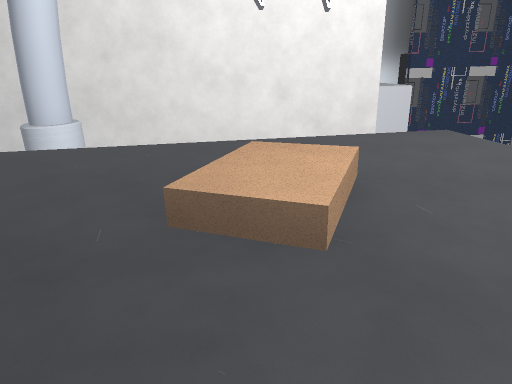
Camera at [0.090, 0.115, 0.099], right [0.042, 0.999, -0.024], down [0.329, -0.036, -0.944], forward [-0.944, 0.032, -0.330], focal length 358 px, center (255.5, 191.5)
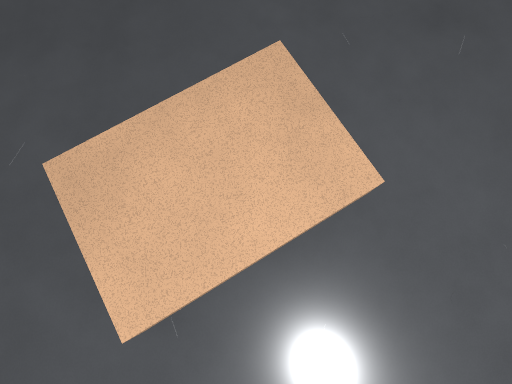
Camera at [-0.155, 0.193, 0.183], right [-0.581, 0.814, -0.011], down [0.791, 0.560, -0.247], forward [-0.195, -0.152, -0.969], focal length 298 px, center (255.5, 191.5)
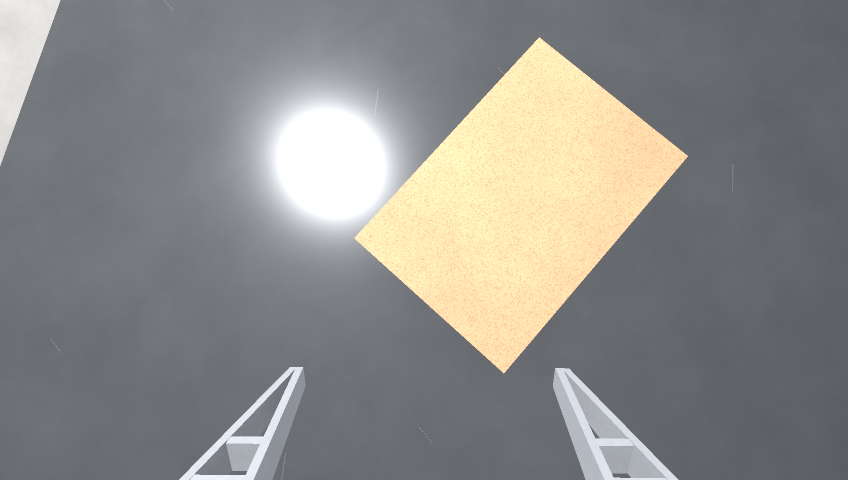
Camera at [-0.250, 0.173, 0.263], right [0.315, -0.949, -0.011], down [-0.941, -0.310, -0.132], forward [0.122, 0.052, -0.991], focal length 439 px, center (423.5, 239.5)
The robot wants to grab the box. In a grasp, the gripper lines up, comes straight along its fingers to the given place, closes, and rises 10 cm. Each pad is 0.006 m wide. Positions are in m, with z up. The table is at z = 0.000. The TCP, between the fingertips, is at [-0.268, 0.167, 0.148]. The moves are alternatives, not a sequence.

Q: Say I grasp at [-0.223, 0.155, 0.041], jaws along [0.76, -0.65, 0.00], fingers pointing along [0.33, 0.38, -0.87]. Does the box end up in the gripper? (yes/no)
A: no

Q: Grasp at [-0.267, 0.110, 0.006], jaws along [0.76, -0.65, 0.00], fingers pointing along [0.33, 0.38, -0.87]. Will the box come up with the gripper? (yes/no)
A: no

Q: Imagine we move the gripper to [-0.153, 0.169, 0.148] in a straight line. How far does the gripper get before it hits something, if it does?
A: All the way
